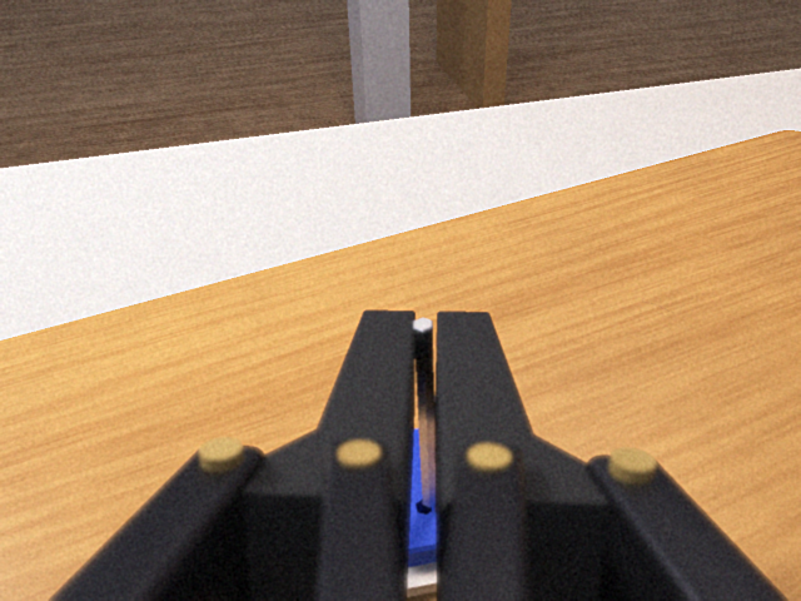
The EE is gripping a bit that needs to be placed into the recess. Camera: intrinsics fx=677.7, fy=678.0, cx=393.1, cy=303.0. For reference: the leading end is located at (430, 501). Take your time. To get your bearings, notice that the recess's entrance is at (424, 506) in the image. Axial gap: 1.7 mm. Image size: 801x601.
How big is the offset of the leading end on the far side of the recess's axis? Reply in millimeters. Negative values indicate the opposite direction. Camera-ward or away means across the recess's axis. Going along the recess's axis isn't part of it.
0.3
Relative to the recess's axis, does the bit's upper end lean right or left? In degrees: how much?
1° left
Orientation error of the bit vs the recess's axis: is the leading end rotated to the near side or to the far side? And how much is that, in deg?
2° to the far side
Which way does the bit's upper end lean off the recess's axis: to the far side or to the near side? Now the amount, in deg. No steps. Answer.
2° to the near side
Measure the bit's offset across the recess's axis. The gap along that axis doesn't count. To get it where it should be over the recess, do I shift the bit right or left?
left
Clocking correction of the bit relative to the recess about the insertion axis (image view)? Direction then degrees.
CCW 13 deg
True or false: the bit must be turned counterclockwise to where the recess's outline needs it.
True
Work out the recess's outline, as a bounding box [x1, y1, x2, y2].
[415, 499, 433, 514]
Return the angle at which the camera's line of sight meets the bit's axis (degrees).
34
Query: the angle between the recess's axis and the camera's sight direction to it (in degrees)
36
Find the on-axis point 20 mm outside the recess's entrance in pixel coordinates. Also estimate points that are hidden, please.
(424, 446)
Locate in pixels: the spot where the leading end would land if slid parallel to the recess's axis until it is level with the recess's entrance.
(429, 505)
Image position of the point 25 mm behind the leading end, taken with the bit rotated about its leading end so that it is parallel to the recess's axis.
(430, 422)
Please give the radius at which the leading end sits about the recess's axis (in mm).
1.2
